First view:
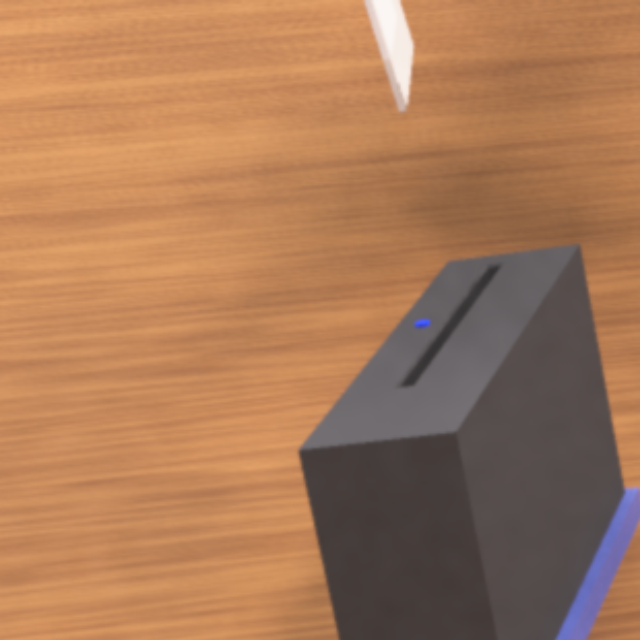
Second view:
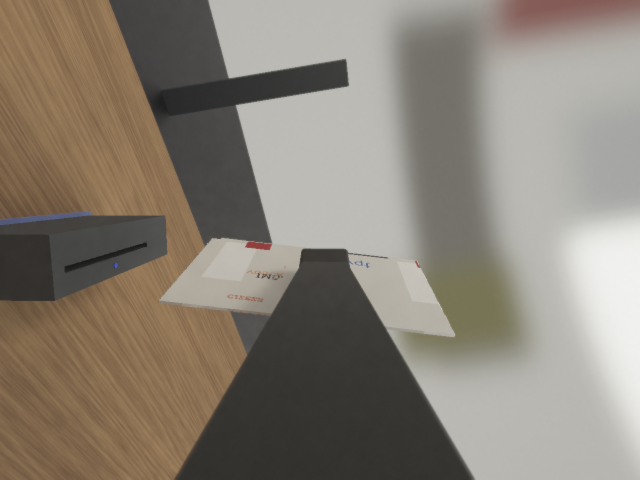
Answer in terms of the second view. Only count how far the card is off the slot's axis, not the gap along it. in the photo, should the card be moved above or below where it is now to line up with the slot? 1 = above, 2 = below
1
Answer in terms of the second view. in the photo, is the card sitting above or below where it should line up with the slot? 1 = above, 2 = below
2
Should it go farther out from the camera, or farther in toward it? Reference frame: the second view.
Farther out from the camera, 7.5 mm.
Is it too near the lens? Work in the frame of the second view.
Yes
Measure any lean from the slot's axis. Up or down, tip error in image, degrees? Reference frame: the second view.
Up 6°
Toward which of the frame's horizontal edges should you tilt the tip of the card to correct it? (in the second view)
Toward the bottom edge
